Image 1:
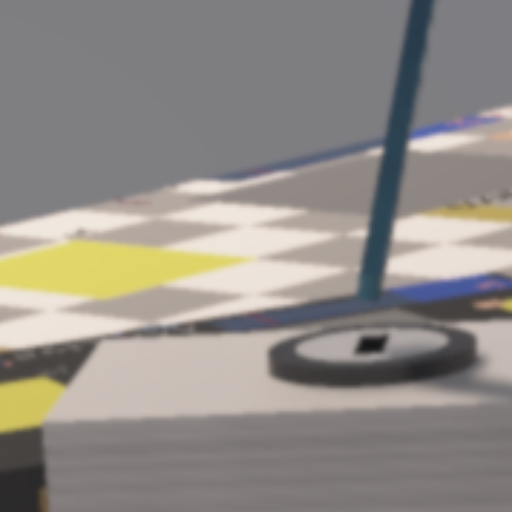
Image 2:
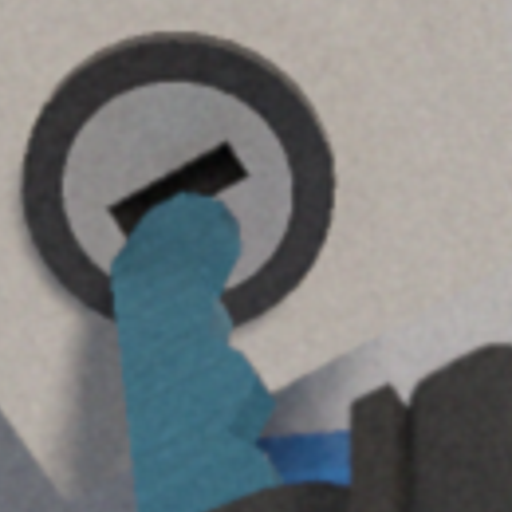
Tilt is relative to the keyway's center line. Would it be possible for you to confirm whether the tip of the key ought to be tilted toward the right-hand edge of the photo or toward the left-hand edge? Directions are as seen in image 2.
It ought to be tilted toward the right-hand edge.

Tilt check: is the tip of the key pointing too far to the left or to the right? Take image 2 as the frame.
left

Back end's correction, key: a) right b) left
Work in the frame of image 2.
b

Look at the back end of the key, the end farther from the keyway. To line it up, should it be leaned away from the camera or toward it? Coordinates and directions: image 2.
Toward it

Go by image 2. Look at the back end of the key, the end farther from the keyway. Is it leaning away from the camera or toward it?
Away
